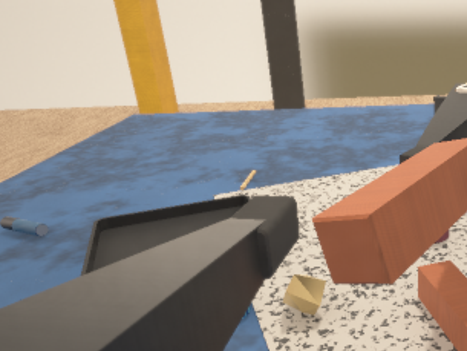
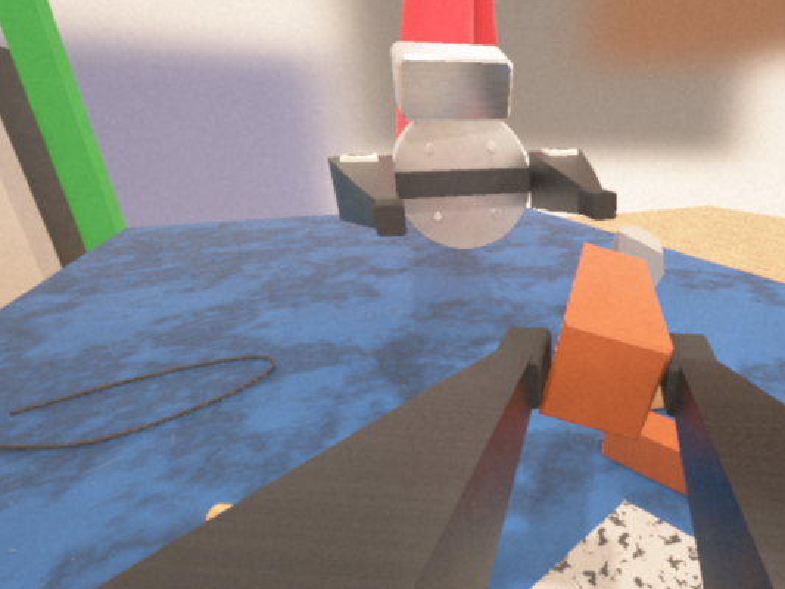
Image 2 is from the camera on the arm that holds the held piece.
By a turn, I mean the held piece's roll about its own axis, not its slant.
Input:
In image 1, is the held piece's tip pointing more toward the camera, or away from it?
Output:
toward
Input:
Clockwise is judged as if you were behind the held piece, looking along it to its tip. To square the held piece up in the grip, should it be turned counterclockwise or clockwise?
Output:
counterclockwise
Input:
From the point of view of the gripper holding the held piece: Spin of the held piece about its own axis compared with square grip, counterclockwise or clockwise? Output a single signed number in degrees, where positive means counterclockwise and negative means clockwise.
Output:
-15
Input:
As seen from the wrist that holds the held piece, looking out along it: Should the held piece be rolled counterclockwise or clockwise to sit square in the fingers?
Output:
counterclockwise
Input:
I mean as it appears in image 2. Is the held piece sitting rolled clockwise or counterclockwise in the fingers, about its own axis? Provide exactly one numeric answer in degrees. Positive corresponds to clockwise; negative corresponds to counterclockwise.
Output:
15
